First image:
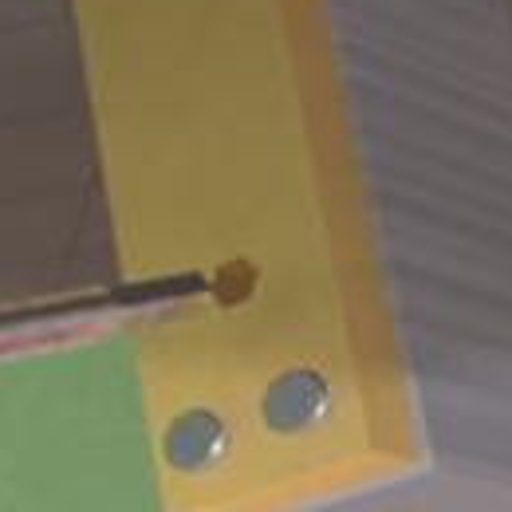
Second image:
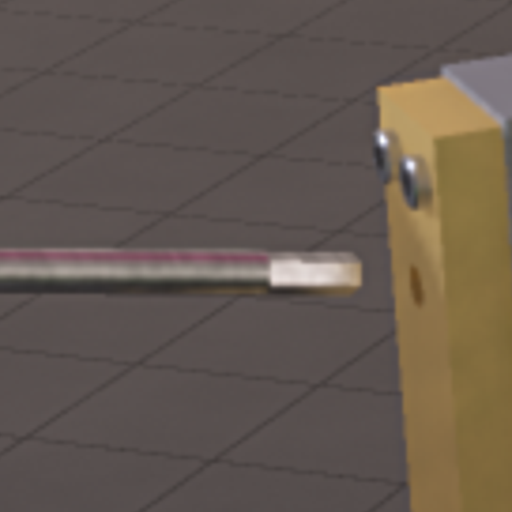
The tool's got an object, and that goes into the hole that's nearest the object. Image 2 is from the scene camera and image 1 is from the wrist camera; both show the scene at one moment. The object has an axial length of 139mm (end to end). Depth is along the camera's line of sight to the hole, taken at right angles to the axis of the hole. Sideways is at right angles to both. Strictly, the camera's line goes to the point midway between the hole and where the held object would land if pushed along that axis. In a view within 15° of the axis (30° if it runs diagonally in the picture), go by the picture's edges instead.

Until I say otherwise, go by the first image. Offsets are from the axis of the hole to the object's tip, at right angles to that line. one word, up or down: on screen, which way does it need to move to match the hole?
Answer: up

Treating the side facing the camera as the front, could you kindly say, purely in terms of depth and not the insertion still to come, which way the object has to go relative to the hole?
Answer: Toward the back

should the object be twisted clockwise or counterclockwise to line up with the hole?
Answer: counterclockwise

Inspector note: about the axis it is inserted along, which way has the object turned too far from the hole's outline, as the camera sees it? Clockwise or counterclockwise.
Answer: clockwise

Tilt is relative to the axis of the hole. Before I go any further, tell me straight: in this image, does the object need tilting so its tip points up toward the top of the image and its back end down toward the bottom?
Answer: No
